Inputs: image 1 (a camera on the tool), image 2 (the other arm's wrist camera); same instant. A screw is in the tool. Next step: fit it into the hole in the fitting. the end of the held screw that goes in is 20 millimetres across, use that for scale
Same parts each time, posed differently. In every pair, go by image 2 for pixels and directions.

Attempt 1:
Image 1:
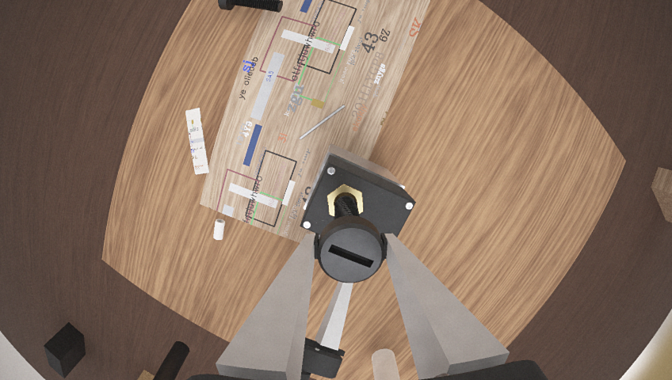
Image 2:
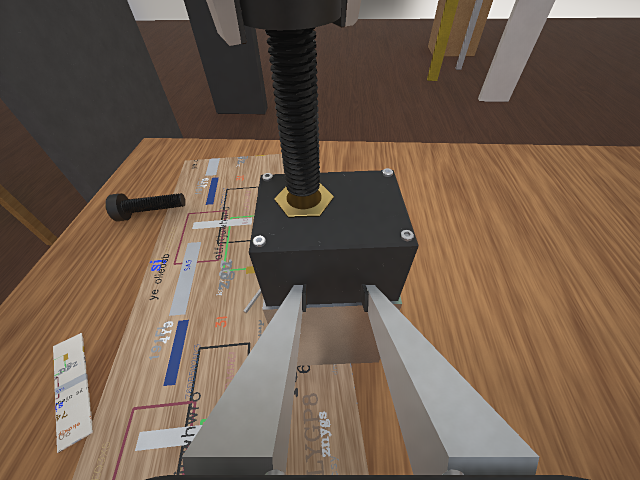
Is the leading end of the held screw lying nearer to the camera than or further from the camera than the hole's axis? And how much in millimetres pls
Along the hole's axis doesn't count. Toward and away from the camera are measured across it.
0.0 mm
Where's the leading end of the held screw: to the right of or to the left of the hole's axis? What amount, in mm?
0.0 mm
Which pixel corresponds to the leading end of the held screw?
(303, 186)

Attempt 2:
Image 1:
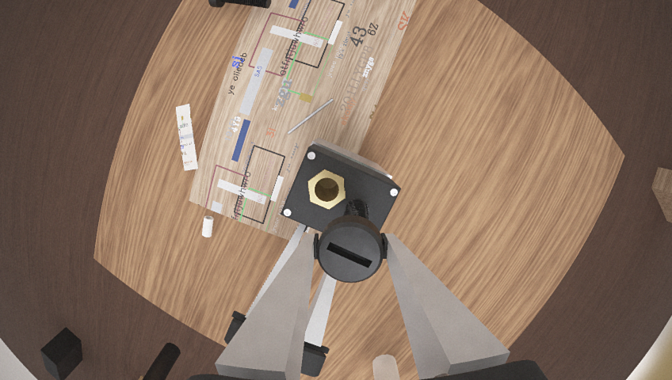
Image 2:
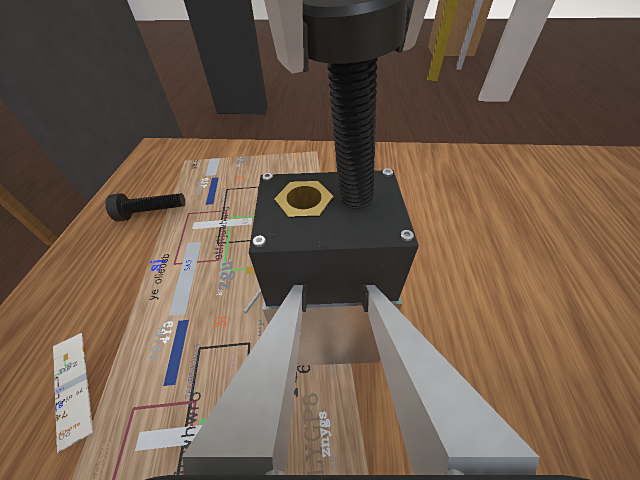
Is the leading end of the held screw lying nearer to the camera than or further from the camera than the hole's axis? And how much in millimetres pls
Nearer, 2.3 mm
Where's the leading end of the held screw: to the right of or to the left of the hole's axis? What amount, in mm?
Right, 31.0 mm
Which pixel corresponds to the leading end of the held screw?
(356, 197)

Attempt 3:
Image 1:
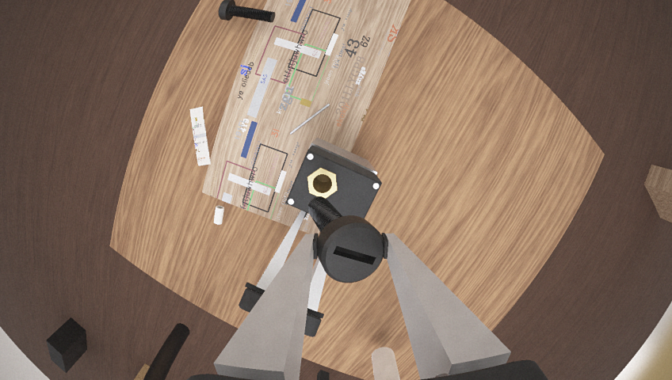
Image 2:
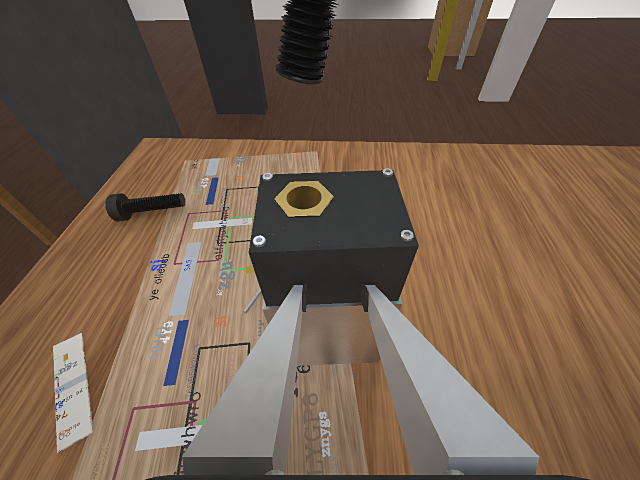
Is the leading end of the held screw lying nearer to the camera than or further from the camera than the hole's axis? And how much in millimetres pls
Nearer, 4.8 mm
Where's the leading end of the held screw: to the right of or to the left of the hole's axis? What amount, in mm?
Right, 1.9 mm
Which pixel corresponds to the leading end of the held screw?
(299, 76)

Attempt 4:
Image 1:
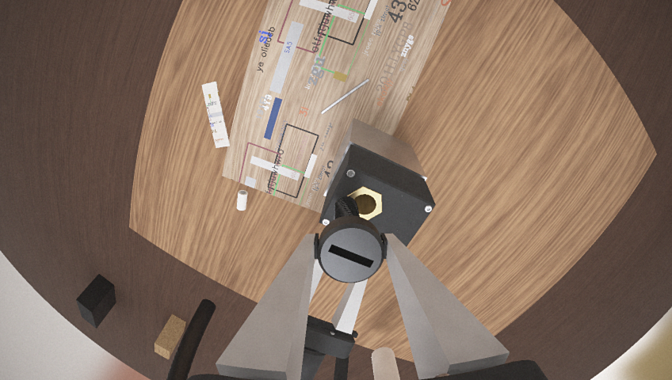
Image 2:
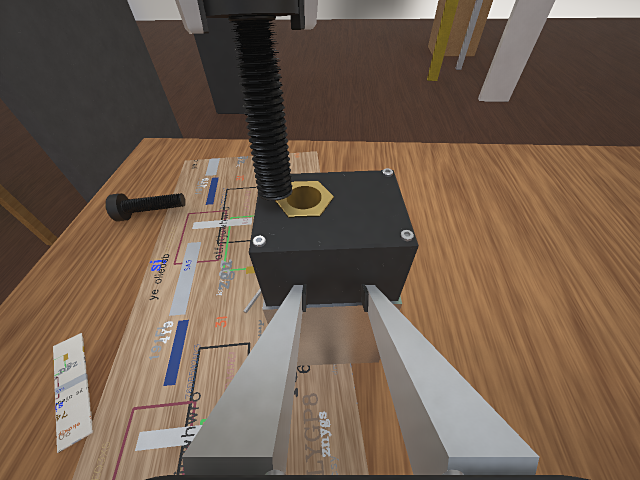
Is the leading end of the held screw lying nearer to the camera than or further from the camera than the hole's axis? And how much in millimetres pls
Nearer, 3.0 mm
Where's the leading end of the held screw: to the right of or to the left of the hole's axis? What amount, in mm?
Left, 16.0 mm
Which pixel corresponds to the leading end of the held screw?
(275, 193)

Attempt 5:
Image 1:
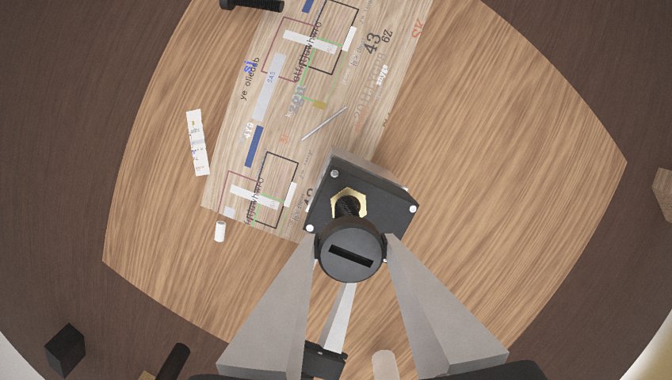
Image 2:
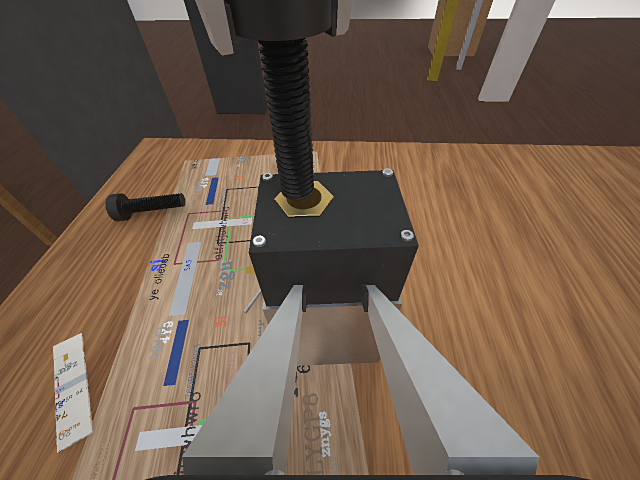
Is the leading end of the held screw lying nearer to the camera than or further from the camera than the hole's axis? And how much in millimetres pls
Further, 0.8 mm
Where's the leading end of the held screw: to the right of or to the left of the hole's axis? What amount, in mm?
Left, 3.4 mm
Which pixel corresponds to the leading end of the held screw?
(297, 189)
